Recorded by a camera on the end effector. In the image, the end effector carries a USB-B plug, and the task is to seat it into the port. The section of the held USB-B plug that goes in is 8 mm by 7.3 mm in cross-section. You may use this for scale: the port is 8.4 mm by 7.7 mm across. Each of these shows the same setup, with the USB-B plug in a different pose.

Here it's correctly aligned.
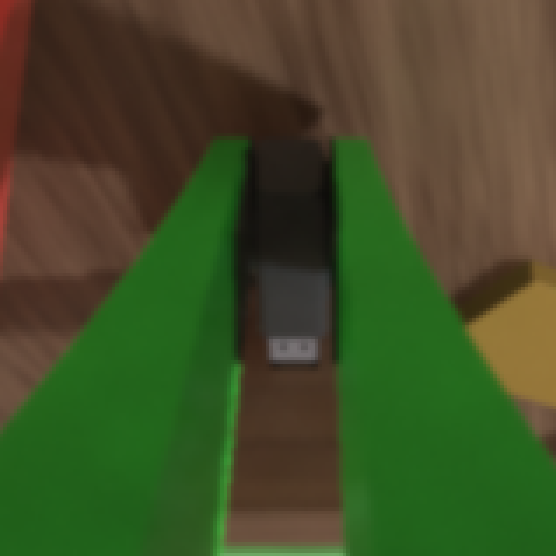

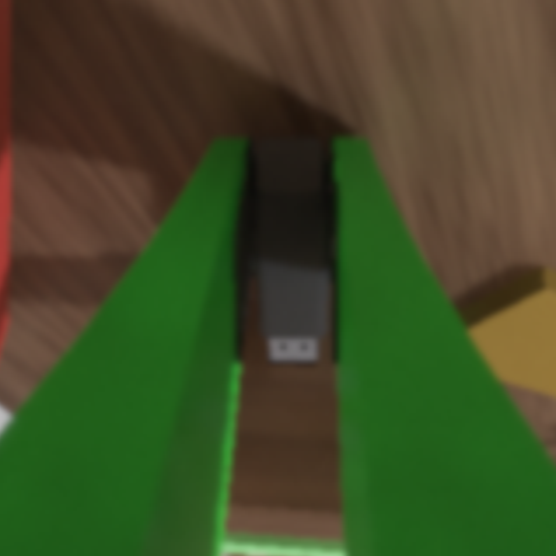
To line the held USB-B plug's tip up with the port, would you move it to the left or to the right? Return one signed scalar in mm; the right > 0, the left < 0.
0.0
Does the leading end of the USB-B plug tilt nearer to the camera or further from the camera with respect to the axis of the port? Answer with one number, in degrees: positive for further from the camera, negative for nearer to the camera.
-3.9
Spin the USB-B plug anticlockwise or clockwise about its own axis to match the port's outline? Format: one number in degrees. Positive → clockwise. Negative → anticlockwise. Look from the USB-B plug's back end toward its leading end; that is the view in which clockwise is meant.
+4.6
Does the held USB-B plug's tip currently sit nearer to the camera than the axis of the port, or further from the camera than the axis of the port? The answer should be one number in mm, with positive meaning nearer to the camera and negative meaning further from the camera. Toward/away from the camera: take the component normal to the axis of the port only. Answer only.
0.0
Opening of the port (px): (294, 342)
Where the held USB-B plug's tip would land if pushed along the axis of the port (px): (294, 342)
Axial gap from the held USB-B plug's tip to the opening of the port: 0.5 mm

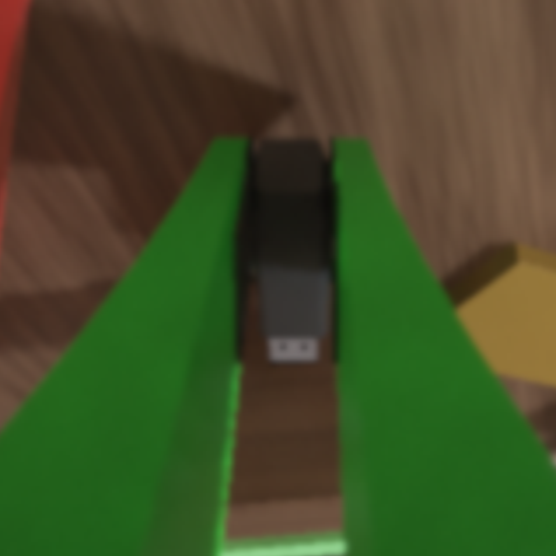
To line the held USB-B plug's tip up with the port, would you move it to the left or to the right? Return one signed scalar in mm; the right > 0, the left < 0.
-0.3
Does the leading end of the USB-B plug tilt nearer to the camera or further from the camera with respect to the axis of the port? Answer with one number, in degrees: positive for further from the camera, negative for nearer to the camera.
0.0
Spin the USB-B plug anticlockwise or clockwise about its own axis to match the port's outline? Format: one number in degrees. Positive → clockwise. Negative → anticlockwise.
-4.4
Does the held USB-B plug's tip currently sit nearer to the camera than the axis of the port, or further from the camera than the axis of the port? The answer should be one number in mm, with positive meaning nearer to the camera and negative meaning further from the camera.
+2.4
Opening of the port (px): (292, 342)
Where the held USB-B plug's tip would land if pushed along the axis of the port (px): (294, 355)
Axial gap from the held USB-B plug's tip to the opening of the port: 5.5 mm

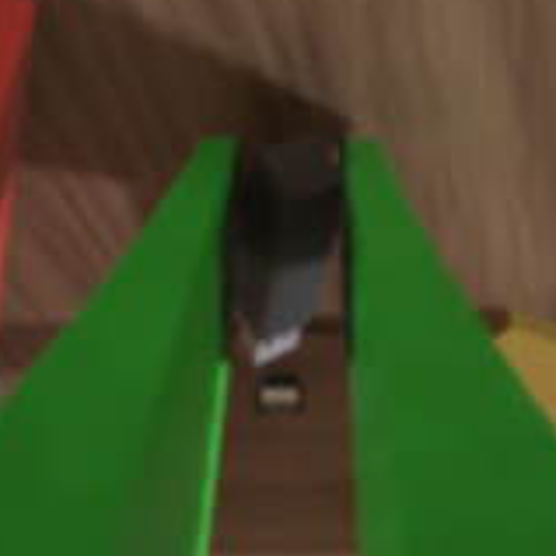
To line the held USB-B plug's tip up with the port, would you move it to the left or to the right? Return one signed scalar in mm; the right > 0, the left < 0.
+1.9
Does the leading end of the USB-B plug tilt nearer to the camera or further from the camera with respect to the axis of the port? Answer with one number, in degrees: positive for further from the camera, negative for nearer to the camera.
+2.0
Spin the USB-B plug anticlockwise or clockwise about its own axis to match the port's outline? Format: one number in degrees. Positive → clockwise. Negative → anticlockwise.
+30.2
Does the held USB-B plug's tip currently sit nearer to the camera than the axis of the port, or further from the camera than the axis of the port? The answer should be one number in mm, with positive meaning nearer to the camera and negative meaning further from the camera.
-3.5
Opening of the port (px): (279, 393)
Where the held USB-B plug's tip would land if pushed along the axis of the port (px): (268, 375)
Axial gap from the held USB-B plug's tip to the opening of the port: 15.0 mm

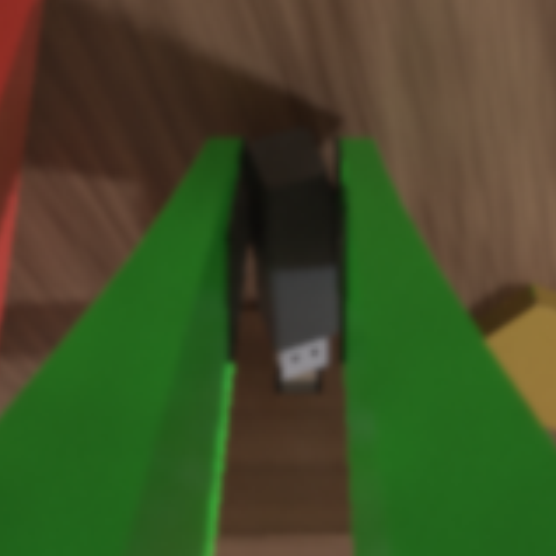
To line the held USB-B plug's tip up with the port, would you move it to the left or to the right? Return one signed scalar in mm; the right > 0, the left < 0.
-0.1
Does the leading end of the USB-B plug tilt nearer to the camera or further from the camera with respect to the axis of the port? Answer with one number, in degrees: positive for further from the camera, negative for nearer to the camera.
-2.8
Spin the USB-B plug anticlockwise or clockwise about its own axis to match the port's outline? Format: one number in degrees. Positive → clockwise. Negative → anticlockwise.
+19.3
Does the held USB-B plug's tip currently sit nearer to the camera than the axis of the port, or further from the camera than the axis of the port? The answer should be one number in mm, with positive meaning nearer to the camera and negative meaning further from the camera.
0.0
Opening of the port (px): (298, 372)
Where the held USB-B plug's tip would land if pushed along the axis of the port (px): (299, 371)
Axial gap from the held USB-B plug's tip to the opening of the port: 6.8 mm

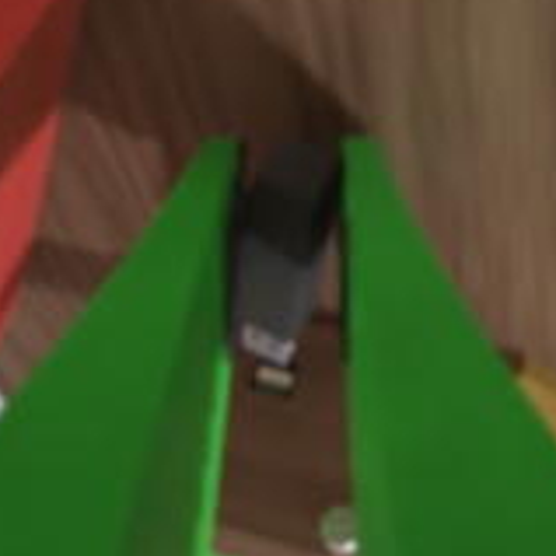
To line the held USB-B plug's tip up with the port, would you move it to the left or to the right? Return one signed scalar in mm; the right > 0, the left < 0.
+0.7
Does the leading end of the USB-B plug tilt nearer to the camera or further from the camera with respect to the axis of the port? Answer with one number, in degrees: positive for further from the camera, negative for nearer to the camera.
+0.6
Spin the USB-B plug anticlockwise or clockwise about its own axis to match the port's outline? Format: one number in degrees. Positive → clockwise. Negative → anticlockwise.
-10.4
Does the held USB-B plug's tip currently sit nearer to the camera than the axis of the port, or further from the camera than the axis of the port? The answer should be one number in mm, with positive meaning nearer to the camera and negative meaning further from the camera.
-1.3
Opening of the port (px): (275, 374)
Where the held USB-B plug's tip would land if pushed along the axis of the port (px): (271, 367)
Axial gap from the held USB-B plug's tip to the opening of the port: 11.9 mm
